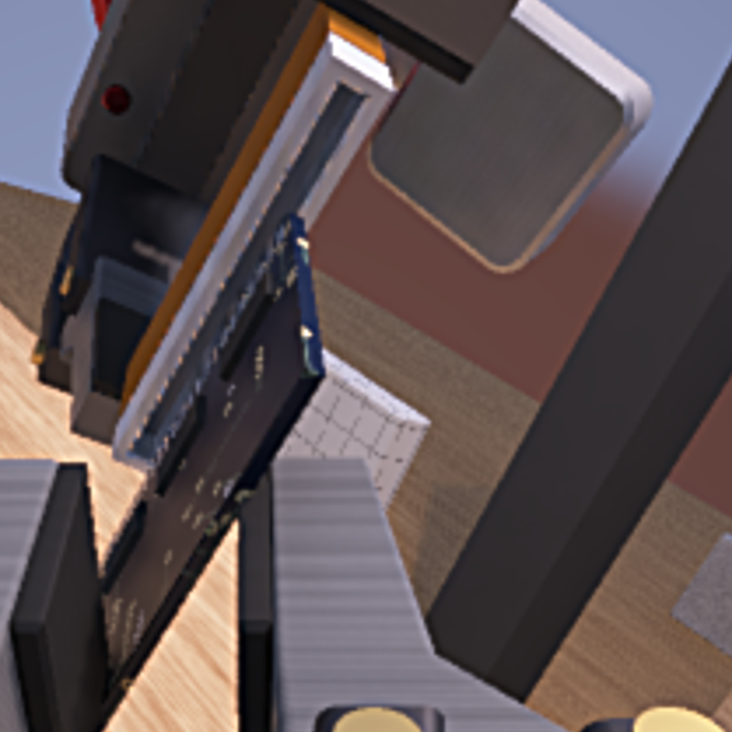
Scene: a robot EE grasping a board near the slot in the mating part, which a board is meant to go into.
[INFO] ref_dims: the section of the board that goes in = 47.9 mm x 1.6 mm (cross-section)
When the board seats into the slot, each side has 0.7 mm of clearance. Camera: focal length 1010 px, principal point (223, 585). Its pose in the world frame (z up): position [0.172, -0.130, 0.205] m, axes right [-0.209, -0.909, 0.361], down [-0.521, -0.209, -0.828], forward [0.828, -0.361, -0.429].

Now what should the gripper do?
Swing the board's tail end 7° away from the camera, pivoting on its leading end. Shift the board 4 mm right and 10 mm toward the camera. Then guide it straight in.
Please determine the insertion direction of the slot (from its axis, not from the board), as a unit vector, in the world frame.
[0.95, -0.15, 0.27]
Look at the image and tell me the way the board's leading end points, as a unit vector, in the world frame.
[0.97, -0.19, 0.15]
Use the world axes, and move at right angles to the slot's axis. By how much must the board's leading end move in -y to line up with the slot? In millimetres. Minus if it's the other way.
0
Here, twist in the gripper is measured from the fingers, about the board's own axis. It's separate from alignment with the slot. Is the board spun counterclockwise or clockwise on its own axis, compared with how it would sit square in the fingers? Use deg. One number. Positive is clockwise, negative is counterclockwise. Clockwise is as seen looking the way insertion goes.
29
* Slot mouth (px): (232, 300)
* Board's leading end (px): (190, 408)
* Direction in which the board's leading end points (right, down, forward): [0.02, -0.59, 0.81]
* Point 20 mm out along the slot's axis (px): (226, 399)
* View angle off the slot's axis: 27°
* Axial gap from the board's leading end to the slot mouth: 7 mm
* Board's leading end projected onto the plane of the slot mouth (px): (193, 374)
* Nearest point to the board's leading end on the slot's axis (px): (230, 332)
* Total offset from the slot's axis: 10 mm
